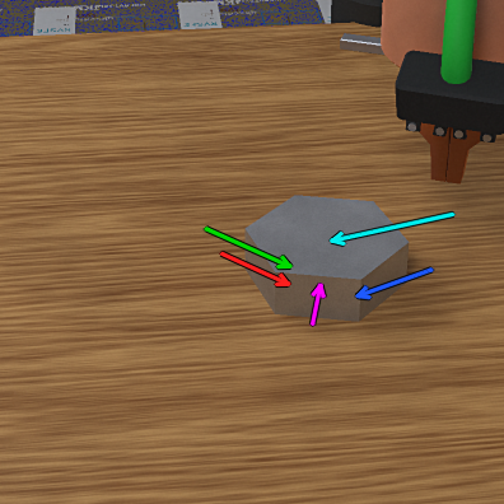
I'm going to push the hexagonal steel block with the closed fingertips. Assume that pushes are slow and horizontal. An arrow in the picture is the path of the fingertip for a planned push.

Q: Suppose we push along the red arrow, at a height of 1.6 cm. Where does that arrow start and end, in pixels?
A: From (222, 253) to (288, 283)

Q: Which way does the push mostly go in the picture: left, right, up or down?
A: right

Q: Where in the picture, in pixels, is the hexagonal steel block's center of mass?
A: (325, 256)

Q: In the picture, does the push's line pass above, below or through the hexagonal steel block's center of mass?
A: Below it

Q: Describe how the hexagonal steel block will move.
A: It slides, and turns counterclockwise by about 20° (seen from above).
